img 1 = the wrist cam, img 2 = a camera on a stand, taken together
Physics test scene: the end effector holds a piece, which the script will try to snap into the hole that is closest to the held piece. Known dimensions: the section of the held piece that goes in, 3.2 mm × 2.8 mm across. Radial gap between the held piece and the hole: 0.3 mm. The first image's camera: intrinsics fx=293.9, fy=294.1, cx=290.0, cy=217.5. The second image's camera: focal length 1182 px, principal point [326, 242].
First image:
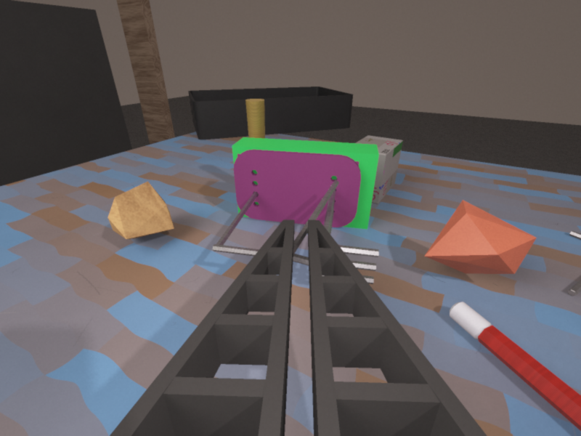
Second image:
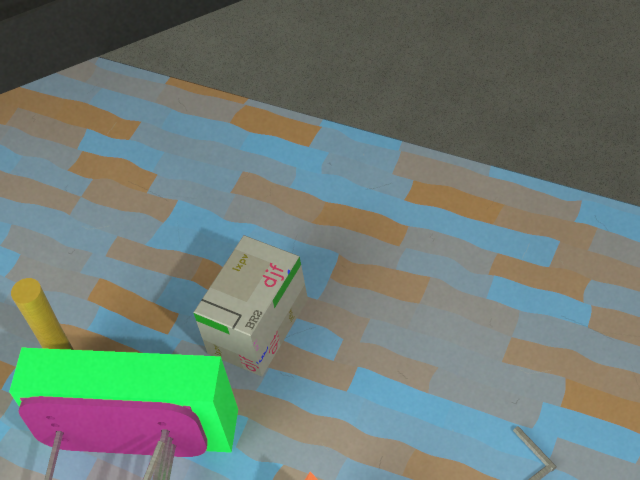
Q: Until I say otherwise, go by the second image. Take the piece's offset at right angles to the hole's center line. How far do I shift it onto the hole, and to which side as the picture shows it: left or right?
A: 1.3 mm to the left
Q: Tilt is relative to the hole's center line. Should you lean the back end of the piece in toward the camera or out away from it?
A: toward
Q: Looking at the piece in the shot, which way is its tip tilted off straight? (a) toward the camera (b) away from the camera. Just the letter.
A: a
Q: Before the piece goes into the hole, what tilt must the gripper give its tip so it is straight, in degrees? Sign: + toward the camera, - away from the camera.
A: -10°
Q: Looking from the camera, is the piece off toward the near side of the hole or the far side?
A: Near side
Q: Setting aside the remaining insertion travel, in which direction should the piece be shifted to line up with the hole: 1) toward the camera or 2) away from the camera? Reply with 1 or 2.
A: 2
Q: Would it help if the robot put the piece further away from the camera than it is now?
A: Yes
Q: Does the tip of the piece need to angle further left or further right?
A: Further left
